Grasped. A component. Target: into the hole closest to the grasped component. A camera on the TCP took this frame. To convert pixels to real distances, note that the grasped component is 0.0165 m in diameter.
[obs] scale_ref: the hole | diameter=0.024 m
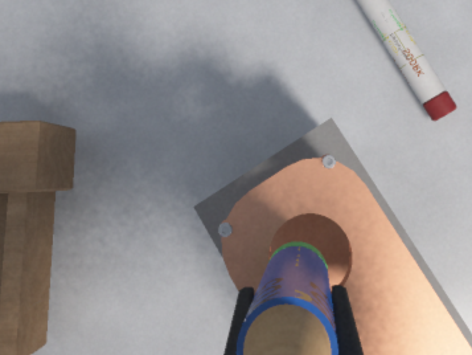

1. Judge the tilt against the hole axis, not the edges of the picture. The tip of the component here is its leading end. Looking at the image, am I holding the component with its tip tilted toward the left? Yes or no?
No

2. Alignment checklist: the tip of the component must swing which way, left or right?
left

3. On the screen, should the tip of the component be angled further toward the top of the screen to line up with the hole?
No

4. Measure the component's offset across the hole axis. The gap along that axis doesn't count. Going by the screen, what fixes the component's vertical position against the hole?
Bring it higher

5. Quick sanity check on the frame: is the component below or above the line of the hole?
Below

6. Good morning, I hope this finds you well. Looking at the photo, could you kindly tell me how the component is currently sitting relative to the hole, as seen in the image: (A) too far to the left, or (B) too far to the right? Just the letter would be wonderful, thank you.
A

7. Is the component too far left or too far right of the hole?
left
